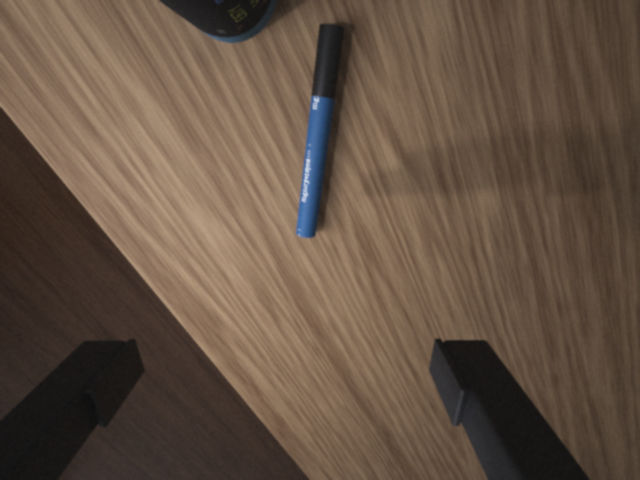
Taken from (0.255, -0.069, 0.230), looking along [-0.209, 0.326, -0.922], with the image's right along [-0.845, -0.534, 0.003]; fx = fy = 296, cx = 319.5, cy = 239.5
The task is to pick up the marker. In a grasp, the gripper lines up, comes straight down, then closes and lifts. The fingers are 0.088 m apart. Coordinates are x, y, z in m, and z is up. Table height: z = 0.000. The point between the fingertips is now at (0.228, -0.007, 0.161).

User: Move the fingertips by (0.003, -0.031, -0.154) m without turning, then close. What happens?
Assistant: It's held firmly, and lifts cleanly.

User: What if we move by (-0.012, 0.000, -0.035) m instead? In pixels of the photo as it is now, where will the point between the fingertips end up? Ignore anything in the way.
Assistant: (320, 305)

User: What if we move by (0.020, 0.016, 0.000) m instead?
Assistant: (204, 361)

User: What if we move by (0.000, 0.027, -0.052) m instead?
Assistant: (269, 312)

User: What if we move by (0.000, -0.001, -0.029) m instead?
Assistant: (294, 298)

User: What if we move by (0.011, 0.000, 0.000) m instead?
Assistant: (253, 339)

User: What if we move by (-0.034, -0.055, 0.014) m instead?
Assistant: (535, 303)

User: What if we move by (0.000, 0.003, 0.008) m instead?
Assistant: (278, 380)

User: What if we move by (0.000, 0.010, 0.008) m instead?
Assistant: (265, 397)
